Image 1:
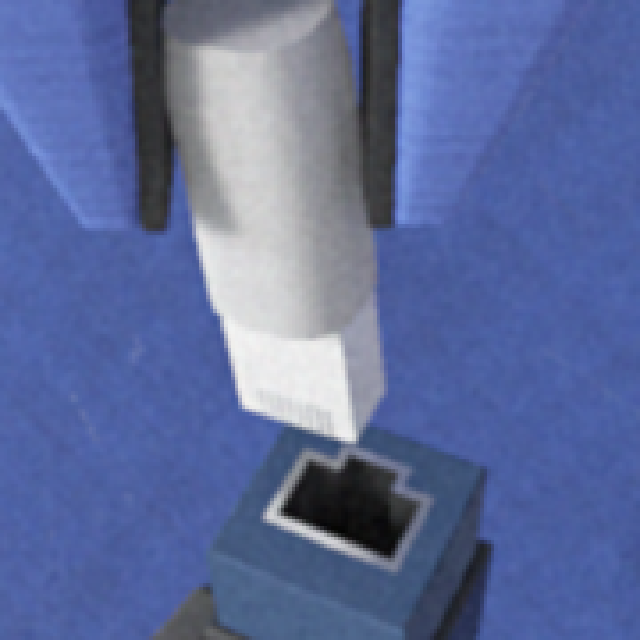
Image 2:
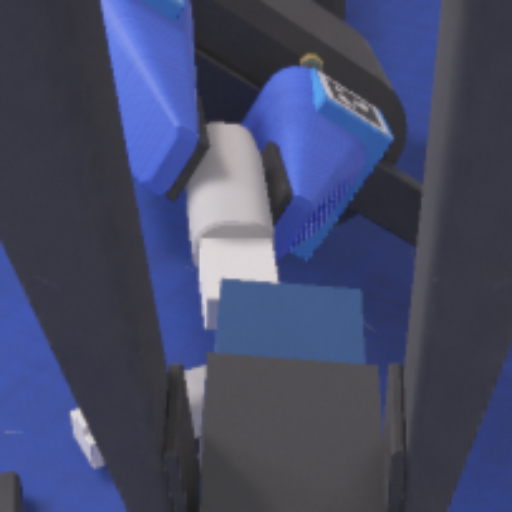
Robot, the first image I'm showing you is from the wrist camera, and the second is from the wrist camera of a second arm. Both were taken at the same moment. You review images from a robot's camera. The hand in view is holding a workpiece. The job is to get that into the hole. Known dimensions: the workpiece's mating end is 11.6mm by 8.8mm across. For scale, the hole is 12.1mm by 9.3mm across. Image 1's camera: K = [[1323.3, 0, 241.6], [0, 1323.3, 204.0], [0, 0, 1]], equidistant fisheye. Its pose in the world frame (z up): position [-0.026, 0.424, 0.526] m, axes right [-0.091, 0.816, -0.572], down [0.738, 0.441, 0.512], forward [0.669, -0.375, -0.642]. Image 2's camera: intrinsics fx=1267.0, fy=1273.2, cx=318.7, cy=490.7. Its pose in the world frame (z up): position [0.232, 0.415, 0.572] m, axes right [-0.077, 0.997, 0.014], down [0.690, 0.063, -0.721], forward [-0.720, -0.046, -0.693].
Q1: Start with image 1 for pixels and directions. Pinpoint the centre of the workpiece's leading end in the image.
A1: [314, 400]
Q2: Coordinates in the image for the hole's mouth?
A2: [349, 509]
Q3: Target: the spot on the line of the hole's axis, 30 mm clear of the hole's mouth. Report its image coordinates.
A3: [345, 309]
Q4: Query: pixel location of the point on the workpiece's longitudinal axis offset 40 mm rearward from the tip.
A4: [253, 47]
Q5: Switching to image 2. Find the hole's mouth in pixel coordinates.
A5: [284, 330]
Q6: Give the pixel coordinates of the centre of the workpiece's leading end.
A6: [242, 315]
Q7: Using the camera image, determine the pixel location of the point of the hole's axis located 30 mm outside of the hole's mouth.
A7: [283, 200]
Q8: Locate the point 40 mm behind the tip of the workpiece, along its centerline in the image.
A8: [221, 161]
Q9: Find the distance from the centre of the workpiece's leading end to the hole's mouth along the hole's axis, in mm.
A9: 7.8 mm
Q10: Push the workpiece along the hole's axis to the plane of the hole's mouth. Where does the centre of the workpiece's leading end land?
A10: [242, 350]
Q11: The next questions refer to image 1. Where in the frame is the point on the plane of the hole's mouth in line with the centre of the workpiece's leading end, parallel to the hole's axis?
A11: [316, 446]
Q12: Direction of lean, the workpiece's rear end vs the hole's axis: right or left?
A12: left
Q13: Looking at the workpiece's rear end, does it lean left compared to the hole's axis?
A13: yes
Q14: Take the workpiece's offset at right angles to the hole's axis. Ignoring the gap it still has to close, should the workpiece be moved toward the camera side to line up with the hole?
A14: Yes
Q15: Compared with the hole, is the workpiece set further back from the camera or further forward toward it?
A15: Further back
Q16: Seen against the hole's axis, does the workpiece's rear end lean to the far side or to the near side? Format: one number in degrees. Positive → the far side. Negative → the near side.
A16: 5
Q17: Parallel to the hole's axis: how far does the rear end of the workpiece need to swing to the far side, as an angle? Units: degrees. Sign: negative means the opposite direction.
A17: -5
